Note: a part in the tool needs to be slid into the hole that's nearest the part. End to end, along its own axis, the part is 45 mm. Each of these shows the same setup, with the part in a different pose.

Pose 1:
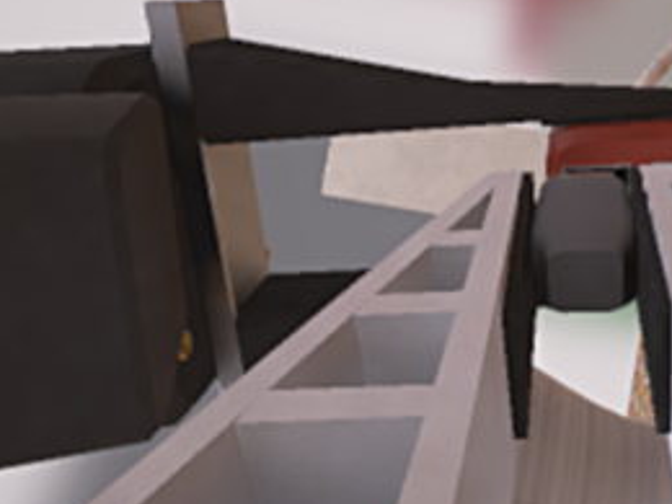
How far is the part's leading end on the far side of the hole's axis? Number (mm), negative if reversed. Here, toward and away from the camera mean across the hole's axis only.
-2.0
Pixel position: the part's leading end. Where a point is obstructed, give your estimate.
(581, 189)

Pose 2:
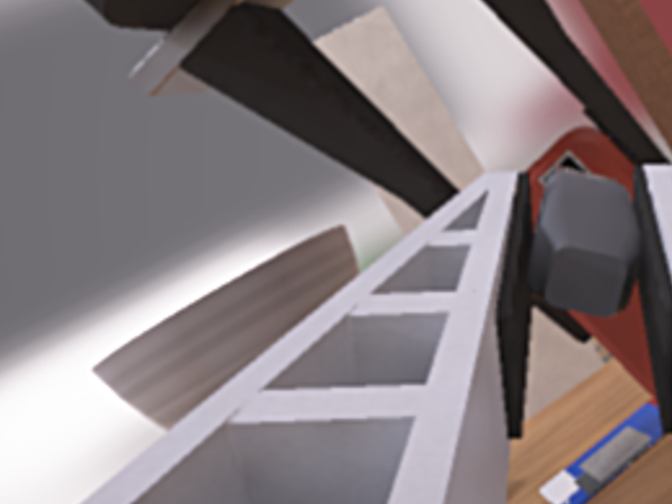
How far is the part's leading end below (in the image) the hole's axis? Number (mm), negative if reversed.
-1.3
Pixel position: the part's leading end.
(581, 189)
